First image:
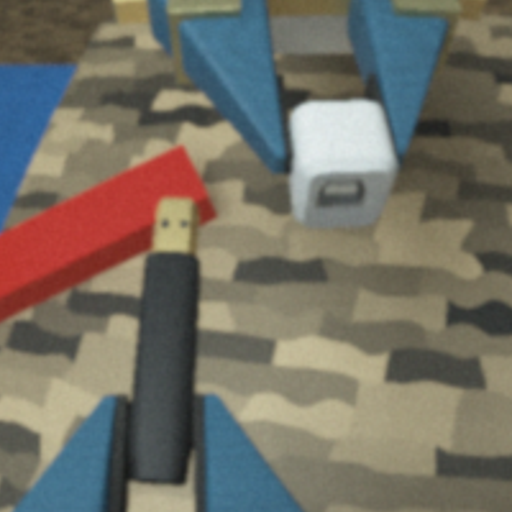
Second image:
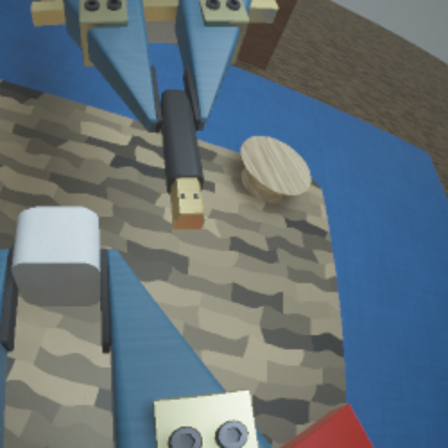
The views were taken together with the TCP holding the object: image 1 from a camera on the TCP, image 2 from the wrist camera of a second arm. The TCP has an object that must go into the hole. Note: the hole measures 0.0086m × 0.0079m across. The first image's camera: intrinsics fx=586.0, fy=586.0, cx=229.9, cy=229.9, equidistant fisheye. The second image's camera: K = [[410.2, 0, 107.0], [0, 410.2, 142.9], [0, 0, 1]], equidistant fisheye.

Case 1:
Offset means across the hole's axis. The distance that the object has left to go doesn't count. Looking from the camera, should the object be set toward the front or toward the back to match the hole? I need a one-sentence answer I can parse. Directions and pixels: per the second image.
It should be set toward the front.

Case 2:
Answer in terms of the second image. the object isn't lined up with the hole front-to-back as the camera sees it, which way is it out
back, away from the camera

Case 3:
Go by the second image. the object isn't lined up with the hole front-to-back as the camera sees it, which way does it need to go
forward, toward the camera

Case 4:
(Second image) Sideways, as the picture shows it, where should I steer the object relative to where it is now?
Further left

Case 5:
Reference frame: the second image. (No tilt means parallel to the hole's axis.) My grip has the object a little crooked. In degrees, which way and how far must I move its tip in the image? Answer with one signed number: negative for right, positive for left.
-4°

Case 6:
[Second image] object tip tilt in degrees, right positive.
-4

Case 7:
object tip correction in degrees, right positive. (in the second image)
4
